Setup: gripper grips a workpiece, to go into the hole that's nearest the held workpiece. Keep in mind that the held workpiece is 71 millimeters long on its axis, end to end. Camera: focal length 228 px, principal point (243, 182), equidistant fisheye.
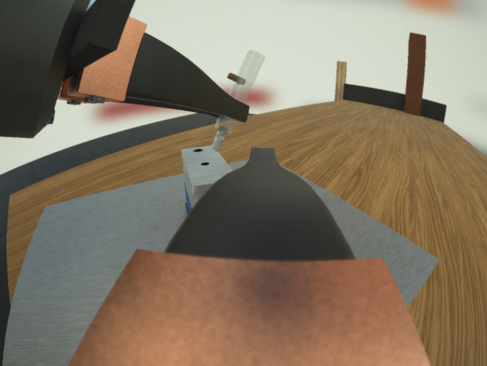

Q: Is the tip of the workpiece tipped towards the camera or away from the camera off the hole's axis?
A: towards
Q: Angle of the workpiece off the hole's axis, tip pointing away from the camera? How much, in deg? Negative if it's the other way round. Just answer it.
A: -7
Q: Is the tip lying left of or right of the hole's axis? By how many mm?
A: 7.2 mm right
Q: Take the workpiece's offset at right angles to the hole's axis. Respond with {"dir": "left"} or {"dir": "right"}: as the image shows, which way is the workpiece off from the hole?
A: {"dir": "right"}
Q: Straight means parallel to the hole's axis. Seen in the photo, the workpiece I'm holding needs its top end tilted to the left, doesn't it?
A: Yes
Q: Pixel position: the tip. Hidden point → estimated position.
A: (214, 150)
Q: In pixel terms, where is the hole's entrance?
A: (205, 163)
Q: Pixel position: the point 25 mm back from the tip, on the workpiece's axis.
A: (229, 115)
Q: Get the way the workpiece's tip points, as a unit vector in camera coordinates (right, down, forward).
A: [-0.40, 0.89, 0.24]
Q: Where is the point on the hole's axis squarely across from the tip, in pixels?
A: (204, 147)
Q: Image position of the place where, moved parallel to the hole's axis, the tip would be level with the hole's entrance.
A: (215, 166)
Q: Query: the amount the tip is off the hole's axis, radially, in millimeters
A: 9.8
